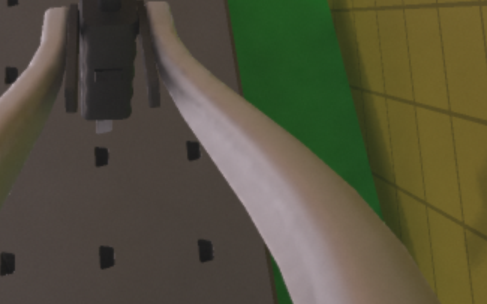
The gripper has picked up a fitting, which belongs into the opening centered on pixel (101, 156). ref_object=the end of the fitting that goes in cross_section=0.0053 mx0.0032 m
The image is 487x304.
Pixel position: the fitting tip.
x=103, y=122
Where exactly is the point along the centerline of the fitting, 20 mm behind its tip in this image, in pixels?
x=105, y=77
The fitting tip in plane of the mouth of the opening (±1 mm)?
No
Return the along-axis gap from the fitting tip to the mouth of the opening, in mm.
43.3
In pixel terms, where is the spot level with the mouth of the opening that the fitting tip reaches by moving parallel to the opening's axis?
x=109, y=200
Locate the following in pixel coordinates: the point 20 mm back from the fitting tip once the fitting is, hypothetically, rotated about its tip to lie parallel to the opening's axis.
x=99, y=77
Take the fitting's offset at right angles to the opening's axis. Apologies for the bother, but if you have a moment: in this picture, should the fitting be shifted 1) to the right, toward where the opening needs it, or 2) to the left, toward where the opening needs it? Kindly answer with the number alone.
2
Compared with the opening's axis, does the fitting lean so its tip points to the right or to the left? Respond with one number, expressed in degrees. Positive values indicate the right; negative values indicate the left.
-3.1
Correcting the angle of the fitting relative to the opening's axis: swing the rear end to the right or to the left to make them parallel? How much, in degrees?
3.1° left
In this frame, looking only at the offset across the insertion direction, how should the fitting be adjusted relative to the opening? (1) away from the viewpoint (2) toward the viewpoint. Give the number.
1
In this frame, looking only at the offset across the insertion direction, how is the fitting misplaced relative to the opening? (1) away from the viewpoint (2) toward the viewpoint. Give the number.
2
